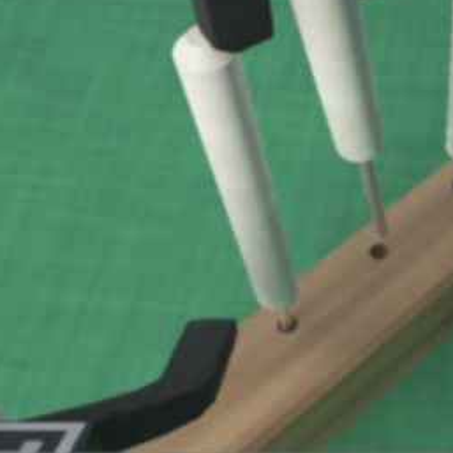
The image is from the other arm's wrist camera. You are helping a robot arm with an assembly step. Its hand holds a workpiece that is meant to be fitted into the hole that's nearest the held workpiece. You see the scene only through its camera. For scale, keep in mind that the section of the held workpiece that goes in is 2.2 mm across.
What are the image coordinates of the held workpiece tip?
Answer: [384, 238]

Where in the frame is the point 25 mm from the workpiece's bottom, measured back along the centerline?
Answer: [368, 172]

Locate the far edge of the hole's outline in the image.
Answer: [378, 243]

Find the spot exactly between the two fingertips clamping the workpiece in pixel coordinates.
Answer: [308, 11]

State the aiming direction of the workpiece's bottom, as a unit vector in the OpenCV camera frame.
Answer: [0.10, 0.33, 0.94]

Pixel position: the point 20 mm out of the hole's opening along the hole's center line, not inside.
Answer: [374, 187]

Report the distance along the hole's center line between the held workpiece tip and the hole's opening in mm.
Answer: 6.9 mm

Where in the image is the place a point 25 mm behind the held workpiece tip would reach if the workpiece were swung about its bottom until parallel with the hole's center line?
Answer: [379, 149]

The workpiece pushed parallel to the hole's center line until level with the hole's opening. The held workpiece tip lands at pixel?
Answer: [385, 258]

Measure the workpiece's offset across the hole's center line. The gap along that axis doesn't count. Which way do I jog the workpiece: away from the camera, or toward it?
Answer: away

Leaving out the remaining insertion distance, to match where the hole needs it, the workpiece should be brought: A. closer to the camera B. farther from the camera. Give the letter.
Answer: B

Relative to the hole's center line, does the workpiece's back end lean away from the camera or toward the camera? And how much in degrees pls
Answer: Toward, 10 deg

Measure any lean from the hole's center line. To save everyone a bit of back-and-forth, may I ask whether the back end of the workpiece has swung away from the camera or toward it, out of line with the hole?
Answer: Toward

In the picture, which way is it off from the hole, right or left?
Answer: right

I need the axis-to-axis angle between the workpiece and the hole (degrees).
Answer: 11 deg
